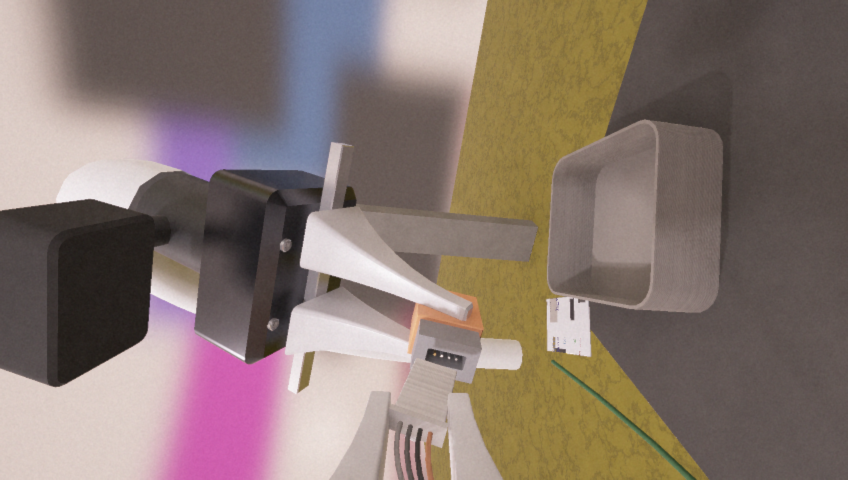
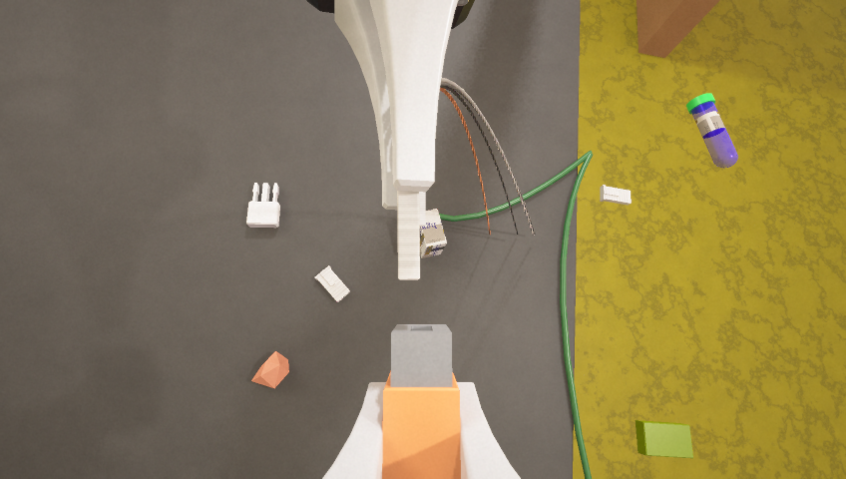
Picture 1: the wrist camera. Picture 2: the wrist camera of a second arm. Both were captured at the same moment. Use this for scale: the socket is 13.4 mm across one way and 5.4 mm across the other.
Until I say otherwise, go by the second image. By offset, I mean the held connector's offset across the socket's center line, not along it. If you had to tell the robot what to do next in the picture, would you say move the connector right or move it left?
I'd say move it right.

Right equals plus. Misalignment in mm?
-3.0 mm

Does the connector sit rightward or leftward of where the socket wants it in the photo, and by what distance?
Leftward, 3.0 mm

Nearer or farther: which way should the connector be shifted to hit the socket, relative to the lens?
Farther

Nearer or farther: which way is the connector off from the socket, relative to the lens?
Nearer

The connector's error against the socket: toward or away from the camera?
Toward

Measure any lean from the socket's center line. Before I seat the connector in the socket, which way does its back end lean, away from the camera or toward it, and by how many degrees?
Toward the camera, by 10.0 degrees.

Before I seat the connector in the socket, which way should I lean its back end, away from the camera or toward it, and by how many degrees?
Away from the camera, by 10.0 degrees.
